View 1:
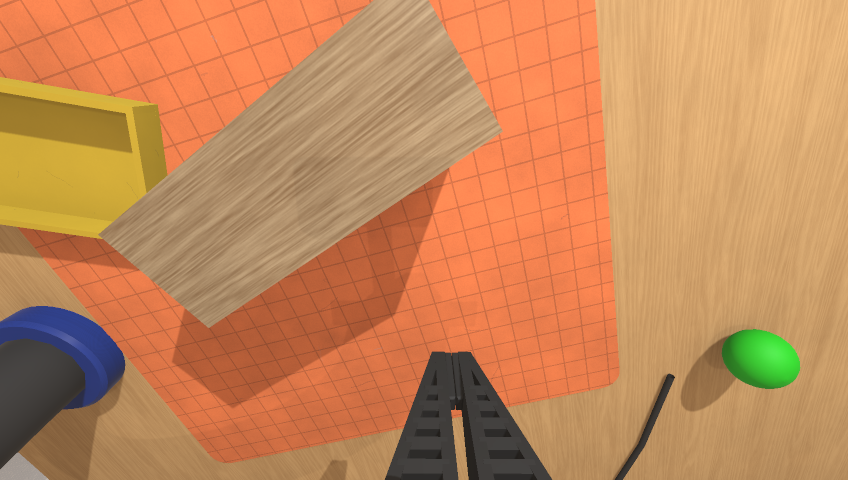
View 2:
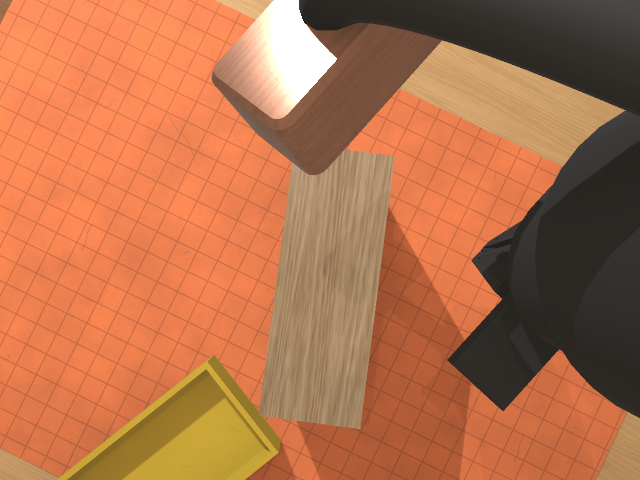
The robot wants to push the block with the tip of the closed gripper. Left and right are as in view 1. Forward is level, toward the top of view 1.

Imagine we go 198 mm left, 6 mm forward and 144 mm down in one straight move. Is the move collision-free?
No
